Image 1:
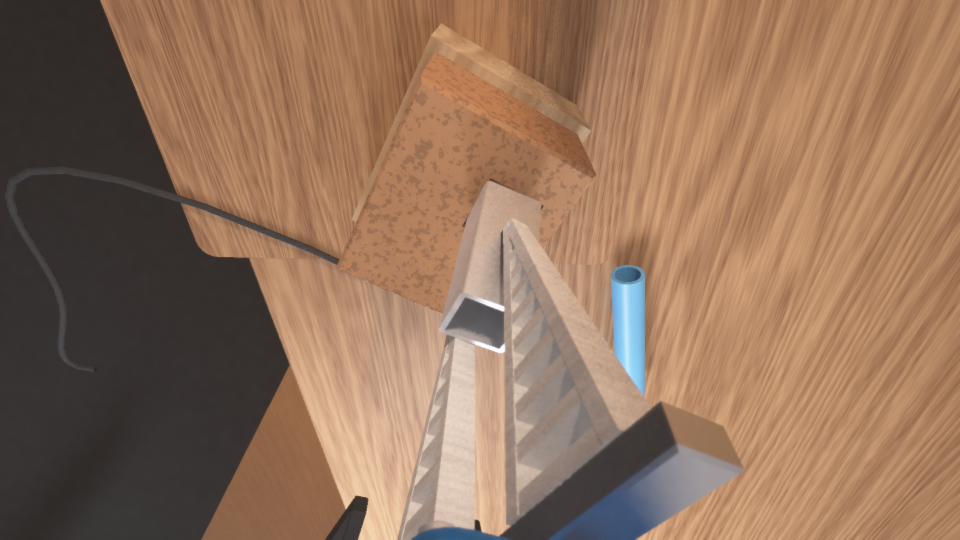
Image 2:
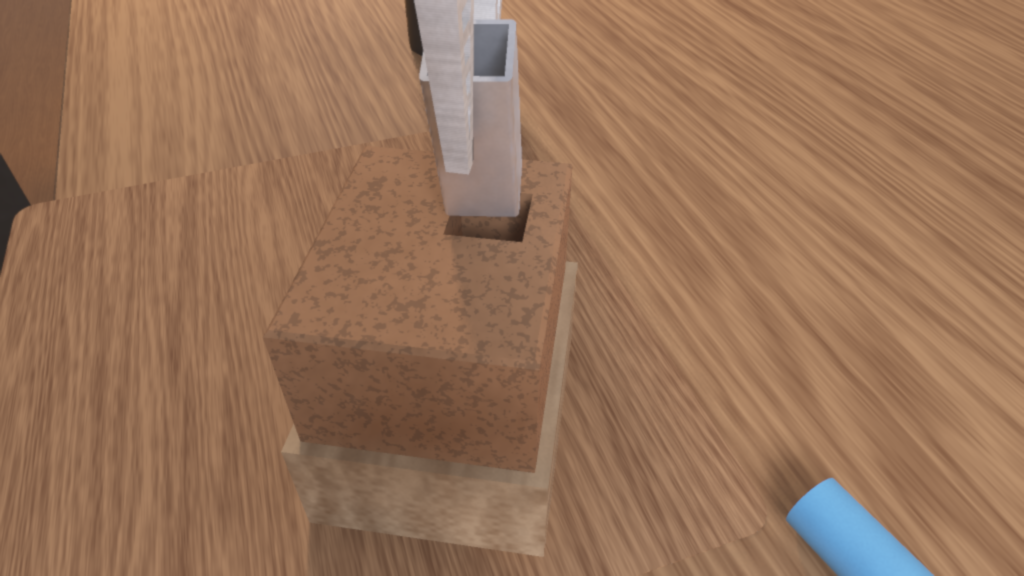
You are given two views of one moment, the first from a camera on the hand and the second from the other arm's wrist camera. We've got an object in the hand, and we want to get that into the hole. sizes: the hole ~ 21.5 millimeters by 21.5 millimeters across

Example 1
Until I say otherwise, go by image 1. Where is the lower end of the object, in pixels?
[503, 212]
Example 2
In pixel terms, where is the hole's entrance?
[502, 216]
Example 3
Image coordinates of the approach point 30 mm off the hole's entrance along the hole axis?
[503, 262]
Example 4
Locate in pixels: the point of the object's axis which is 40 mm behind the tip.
[487, 303]
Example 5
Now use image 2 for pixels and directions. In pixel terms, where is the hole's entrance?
[489, 213]
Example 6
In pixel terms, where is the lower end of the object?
[484, 187]
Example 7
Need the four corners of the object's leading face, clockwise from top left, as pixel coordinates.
[451, 158], [522, 159], [518, 216], [444, 215]
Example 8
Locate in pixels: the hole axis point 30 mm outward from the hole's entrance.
[486, 118]
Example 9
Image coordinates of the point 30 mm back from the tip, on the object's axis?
[475, 107]
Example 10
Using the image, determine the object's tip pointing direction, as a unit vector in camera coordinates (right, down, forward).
[0.04, 0.52, 0.85]
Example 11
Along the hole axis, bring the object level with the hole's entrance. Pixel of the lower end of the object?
[484, 203]
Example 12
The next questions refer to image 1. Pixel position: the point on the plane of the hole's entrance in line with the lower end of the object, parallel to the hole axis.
[502, 204]
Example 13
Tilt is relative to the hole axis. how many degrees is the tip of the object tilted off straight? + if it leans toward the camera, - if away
+12.4°
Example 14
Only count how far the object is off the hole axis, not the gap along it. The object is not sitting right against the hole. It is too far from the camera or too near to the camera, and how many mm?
Too near to the camera, by 4.5 mm.
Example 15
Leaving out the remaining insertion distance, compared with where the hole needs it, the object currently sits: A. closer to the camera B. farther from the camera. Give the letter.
A
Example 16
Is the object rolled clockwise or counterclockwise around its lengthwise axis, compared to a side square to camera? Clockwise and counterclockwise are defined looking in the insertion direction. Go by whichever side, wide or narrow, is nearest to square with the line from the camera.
clockwise
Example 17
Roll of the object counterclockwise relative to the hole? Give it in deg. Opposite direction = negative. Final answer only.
5.4
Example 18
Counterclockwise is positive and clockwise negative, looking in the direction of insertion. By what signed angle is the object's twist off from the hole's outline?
+5.4°
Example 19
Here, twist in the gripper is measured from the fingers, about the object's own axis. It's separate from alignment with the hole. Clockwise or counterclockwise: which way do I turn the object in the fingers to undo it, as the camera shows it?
clockwise
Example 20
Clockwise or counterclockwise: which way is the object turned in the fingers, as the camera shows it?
counterclockwise
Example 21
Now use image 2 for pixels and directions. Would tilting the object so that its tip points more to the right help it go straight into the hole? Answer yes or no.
no
